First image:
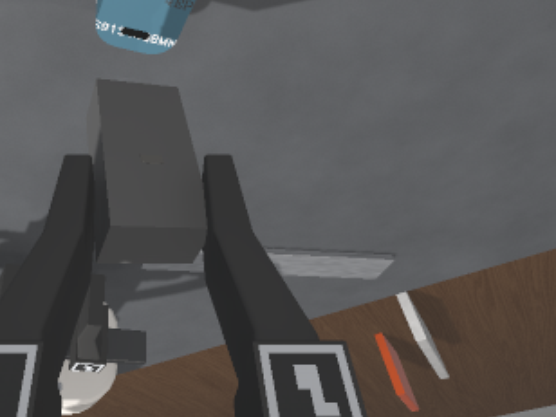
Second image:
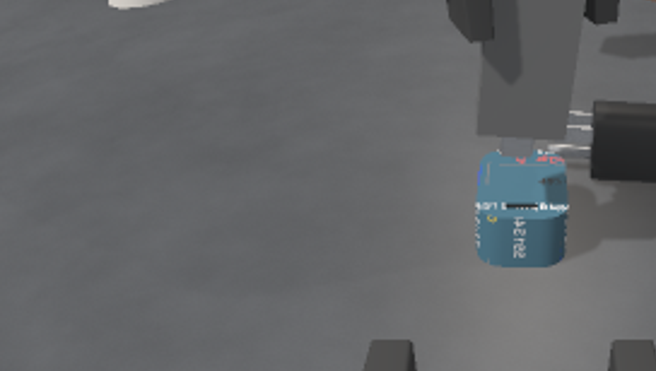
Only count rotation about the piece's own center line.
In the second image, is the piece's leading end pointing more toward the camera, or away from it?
Away

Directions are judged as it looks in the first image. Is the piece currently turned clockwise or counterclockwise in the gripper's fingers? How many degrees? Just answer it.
Clockwise, 15.1°

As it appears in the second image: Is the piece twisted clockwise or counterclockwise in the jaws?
Clockwise

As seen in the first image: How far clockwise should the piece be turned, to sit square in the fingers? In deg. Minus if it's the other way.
-15.1
